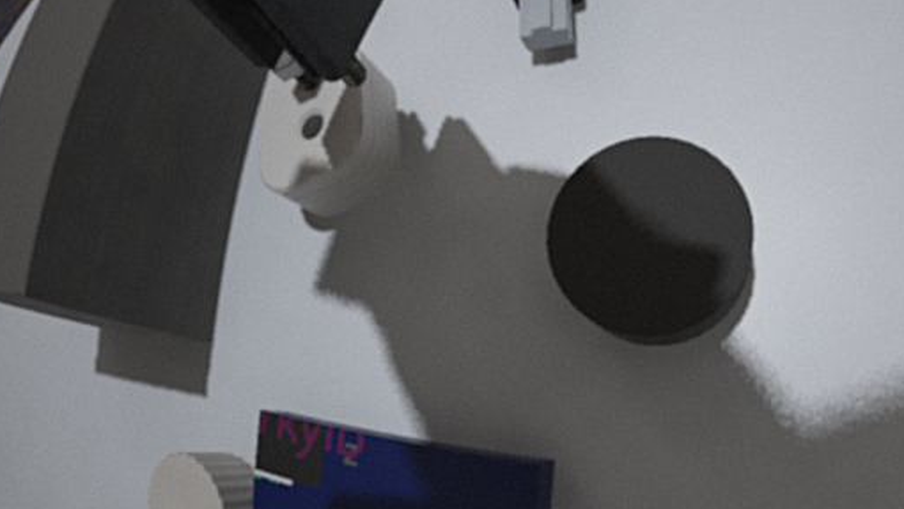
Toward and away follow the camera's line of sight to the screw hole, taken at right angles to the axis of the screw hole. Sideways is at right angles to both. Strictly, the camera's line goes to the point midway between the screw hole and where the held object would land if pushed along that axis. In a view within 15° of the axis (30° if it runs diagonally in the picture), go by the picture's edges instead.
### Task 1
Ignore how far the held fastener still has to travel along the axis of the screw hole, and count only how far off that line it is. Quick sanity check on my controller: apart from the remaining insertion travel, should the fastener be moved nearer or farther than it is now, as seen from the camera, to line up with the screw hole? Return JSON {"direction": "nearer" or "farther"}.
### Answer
{"direction": "farther"}

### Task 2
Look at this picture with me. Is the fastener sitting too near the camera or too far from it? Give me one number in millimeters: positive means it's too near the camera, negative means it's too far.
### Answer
+6.4 mm

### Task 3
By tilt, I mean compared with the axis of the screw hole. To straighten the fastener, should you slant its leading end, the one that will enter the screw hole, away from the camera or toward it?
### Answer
toward

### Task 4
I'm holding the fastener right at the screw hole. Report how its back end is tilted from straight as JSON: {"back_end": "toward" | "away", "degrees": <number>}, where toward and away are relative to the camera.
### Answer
{"back_end": "toward", "degrees": 9.6}

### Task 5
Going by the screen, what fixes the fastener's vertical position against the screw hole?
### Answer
Bring it lower

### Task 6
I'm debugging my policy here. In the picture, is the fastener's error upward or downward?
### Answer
Upward
